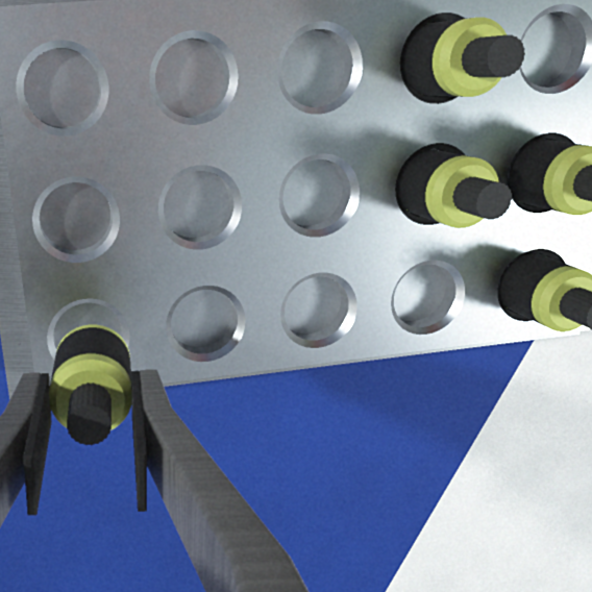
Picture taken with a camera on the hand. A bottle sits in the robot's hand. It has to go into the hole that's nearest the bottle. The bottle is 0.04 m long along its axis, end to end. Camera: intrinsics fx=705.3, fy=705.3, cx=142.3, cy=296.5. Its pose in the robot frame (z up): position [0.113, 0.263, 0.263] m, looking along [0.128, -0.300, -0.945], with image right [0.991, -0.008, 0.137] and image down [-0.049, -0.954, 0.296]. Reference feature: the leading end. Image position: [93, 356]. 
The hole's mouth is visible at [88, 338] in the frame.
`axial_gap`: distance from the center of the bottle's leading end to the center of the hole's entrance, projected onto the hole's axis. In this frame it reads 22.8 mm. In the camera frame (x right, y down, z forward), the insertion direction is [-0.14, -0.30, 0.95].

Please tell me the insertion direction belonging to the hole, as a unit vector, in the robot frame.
[0.00, 0.00, -1.00]
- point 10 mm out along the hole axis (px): [90, 349]
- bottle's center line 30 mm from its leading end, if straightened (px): [101, 402]

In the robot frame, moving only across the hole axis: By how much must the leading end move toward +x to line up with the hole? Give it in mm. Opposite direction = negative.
0.1

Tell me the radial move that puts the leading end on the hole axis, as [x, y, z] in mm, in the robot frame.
[0.1, -2.9, 0.0]
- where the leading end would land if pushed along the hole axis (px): [88, 329]

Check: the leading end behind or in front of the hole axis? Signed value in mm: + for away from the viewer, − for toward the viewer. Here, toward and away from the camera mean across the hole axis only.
-2.9

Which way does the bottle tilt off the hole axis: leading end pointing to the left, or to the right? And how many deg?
right, 6°

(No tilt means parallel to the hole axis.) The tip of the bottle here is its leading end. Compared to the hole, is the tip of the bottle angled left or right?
Right.

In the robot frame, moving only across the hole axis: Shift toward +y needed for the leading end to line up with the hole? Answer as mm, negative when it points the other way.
-2.9
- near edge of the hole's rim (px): [82, 305]
